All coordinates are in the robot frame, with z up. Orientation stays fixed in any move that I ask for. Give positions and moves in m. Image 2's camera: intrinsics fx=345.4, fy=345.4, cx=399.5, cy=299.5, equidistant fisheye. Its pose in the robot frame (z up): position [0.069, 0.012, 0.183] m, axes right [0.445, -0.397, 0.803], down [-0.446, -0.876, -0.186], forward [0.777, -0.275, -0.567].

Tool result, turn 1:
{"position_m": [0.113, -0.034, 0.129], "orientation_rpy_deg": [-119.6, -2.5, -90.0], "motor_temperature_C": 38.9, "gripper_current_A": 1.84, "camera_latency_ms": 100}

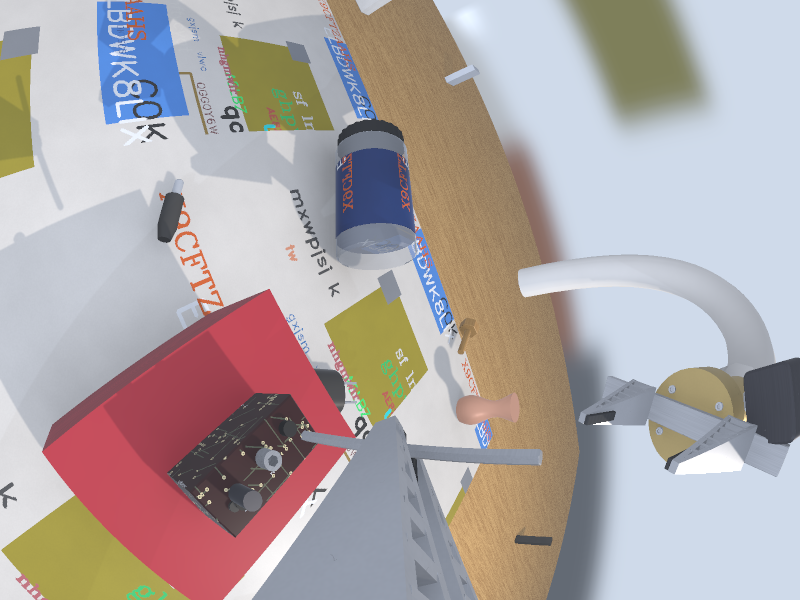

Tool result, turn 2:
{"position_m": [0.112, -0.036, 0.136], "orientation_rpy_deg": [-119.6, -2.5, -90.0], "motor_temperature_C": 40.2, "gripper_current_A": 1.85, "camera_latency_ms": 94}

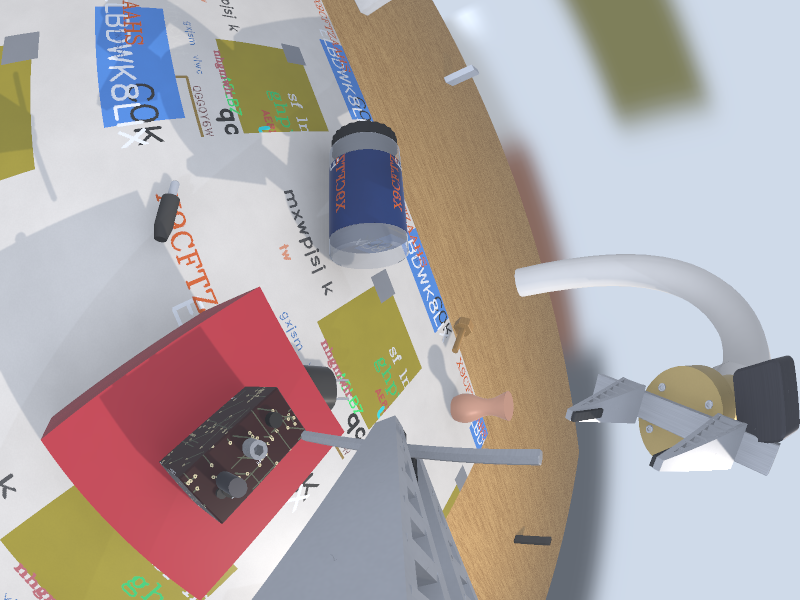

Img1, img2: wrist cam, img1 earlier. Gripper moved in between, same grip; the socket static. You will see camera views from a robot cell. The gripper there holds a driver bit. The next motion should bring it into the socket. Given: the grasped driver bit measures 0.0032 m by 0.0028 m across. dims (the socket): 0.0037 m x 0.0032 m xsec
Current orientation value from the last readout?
[-119.6, -2.5, -90.0]
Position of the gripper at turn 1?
[0.113, -0.034, 0.129]
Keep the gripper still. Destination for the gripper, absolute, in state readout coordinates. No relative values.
[0.112, -0.036, 0.136]
